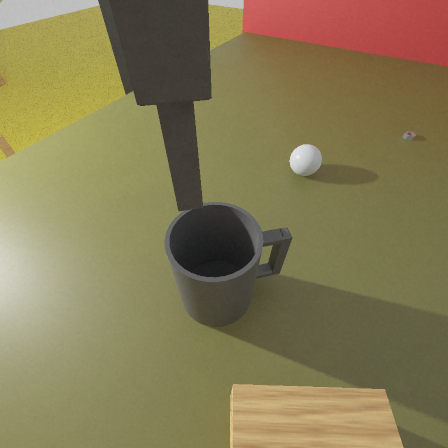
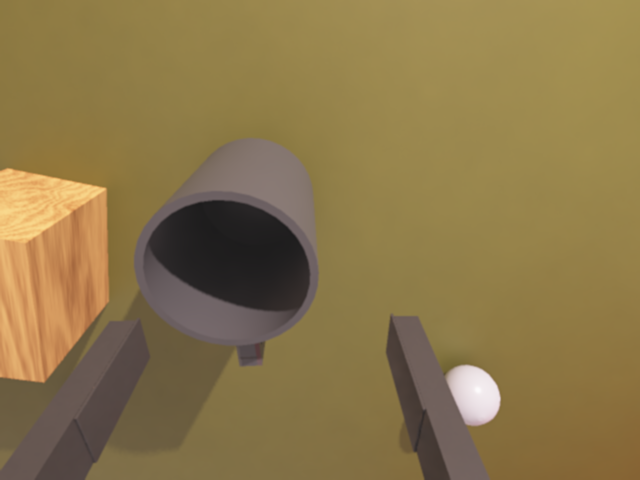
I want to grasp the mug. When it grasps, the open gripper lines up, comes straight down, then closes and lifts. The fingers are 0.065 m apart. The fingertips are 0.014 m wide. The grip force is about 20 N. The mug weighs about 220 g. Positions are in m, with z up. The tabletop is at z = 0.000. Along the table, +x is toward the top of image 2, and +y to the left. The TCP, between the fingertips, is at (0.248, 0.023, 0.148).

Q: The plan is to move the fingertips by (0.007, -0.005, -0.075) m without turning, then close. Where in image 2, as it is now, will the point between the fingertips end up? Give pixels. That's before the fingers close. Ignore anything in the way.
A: (294, 206)

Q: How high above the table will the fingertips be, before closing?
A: 0.072 m

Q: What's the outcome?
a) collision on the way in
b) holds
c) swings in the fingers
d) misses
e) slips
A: b

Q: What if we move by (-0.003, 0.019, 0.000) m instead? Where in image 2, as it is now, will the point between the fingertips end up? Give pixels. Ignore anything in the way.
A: (198, 346)

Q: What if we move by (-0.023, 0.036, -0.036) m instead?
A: (186, 319)
